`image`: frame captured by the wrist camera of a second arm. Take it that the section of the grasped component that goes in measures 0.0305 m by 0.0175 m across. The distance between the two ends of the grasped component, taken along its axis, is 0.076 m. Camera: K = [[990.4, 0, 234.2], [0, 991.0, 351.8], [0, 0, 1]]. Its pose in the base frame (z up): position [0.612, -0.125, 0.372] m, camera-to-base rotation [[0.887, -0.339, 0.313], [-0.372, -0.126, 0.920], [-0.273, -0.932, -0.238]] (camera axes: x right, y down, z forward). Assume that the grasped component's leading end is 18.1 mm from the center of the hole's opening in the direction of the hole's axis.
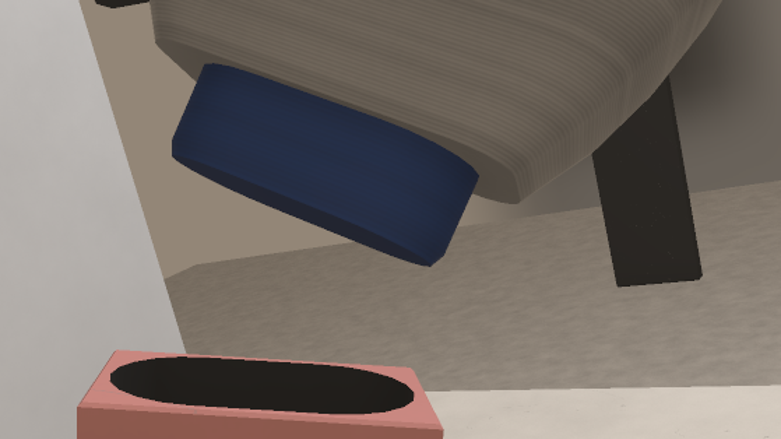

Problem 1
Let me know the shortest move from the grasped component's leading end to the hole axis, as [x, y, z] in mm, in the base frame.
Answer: [-2.6, 0.4, 0.9]
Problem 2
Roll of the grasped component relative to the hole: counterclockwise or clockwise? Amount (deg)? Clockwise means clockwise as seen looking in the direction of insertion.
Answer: Clockwise, 21°
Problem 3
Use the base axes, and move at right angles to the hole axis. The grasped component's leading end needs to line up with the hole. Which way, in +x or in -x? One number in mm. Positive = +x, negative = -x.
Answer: -2.6
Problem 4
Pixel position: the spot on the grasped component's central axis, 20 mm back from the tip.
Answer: (380, 25)
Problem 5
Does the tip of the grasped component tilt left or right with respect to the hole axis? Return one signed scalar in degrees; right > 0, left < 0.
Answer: -20
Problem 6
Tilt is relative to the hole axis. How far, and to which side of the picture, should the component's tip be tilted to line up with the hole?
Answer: 20° to the right
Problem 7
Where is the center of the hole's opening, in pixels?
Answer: (261, 383)
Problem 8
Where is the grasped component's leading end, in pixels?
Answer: (298, 210)
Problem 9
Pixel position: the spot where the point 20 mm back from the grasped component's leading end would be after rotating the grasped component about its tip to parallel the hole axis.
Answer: (312, 2)
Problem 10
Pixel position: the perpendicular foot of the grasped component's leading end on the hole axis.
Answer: (272, 210)
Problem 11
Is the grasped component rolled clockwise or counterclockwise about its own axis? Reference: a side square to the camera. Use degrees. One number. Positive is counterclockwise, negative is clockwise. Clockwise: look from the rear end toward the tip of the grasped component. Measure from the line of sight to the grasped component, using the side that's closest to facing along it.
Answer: -19
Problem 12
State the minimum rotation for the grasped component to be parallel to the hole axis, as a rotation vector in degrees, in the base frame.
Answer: [0, -23, -3]
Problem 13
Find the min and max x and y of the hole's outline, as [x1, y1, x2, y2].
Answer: [110, 356, 413, 414]
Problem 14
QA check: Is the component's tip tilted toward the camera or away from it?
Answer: The tip is tilted 11° toward the camera.
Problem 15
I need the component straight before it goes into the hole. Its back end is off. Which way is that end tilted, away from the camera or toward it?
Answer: Away from the camera.
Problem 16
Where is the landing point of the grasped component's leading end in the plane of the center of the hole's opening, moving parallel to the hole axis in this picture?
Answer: (287, 382)
